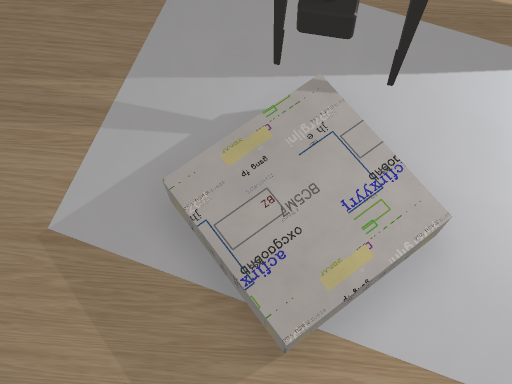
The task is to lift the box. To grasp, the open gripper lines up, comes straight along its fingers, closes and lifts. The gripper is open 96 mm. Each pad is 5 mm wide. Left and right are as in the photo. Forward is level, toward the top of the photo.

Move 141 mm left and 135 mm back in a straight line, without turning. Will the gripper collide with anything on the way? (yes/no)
no
